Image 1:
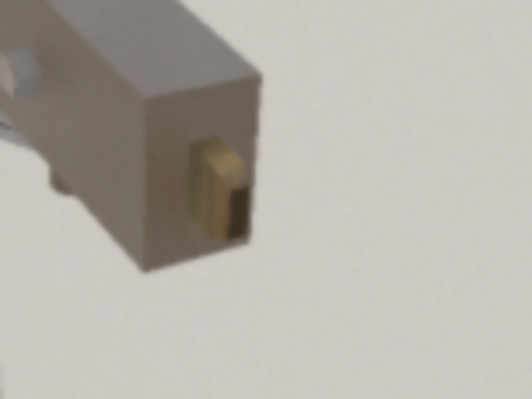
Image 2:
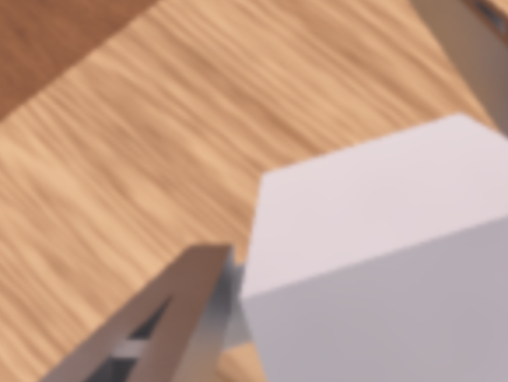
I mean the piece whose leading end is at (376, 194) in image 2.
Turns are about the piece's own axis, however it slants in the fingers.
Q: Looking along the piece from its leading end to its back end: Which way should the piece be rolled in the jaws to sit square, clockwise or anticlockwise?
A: Anticlockwise
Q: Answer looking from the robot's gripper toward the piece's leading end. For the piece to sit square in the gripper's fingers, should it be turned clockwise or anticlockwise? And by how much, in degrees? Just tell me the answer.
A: Clockwise, 17 degrees
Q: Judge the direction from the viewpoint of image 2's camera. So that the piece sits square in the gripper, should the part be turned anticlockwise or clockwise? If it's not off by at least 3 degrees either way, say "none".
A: Clockwise
